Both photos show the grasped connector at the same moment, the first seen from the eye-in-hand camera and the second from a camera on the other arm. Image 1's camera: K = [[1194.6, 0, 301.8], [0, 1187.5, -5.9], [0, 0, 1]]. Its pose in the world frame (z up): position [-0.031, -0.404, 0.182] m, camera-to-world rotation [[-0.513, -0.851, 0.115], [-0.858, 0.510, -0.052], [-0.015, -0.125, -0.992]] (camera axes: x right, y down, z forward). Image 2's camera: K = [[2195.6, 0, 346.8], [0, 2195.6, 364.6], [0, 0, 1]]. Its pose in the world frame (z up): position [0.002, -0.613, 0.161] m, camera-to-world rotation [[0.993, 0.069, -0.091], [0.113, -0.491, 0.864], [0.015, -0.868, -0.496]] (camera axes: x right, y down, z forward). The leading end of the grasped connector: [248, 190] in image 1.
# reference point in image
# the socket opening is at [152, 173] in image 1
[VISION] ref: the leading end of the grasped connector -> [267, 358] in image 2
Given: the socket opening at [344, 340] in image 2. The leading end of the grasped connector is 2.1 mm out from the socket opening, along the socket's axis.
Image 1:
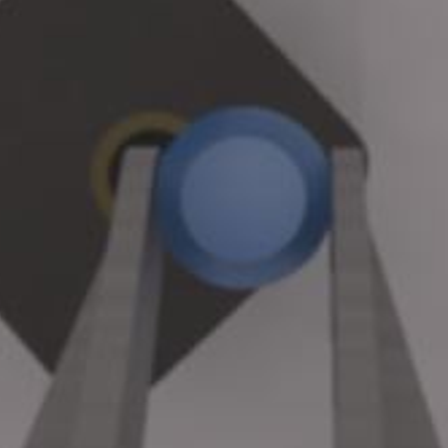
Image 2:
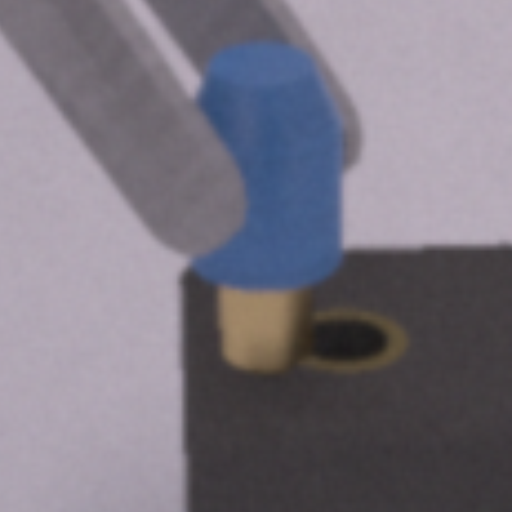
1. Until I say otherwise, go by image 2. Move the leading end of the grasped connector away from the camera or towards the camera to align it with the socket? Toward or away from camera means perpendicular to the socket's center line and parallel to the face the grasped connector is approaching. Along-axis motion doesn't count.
away
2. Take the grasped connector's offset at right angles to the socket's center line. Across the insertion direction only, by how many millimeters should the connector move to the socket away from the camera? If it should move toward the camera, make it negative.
+8.2 mm
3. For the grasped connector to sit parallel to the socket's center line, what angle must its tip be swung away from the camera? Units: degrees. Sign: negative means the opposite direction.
-3
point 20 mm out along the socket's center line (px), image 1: [126, 178]
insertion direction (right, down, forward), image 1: [0.01, 0.13, 0.99]
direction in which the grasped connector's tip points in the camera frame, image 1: [-0.03, 0.14, 0.99]
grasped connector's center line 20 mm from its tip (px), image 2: [264, 205]
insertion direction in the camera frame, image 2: [-0.01, 0.87, 0.50]
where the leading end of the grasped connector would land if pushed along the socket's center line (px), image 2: [268, 373]
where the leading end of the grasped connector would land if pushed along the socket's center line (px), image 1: [249, 190]
